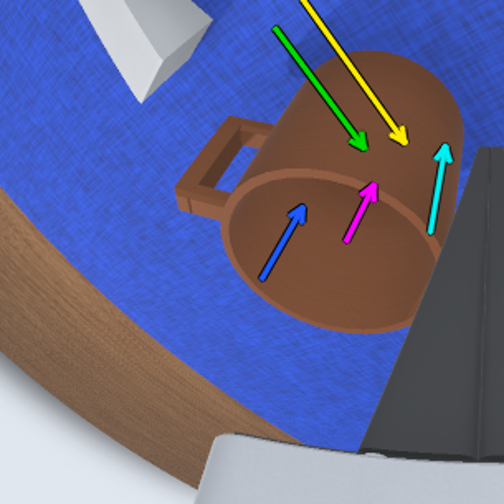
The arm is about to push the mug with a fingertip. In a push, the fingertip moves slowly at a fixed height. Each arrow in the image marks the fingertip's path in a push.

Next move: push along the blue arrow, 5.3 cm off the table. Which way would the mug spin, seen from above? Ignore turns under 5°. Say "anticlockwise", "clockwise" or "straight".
clockwise
